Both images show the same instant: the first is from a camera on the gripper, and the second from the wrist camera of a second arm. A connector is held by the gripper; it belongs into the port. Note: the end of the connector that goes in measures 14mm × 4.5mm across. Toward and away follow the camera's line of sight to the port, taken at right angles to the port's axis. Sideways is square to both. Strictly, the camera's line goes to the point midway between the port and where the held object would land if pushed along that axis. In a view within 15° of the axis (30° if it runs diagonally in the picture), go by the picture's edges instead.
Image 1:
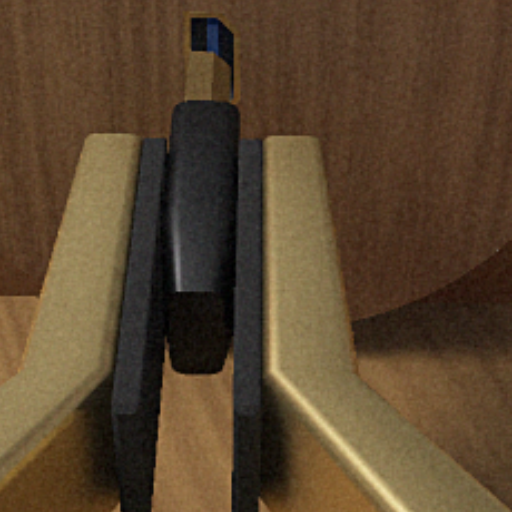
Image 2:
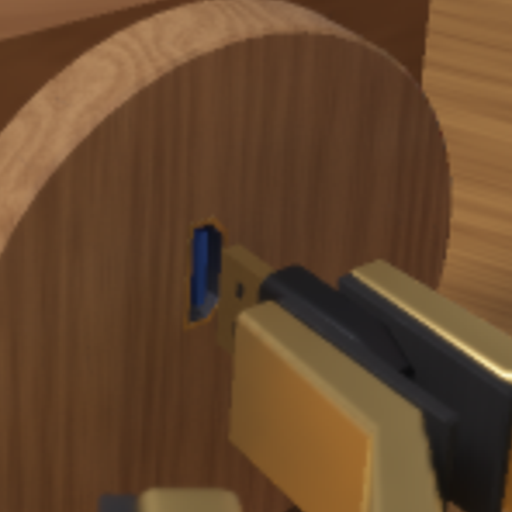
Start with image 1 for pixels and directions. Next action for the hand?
It's lined up and straight, so push it straight in.
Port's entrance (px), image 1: (212, 66)
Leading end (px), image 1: (210, 98)
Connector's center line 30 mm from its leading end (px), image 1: (197, 323)
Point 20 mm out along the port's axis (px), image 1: (203, 194)
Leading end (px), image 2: (231, 290)
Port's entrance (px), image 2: (206, 271)
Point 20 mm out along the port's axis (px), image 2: (303, 344)
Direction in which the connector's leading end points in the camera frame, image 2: [-0.58, -0.39, 0.72]
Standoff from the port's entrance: 6 mm
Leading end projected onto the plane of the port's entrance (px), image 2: (206, 271)
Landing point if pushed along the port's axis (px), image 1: (212, 66)
